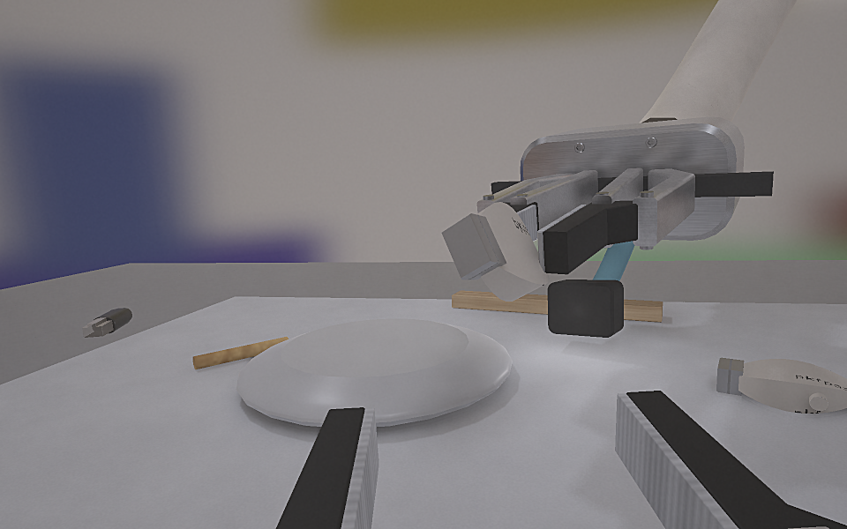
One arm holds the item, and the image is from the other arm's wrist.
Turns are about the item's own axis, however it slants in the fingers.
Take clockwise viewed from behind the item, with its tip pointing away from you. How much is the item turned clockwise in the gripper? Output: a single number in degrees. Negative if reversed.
30.5
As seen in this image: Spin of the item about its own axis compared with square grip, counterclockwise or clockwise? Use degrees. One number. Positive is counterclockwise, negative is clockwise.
30.5
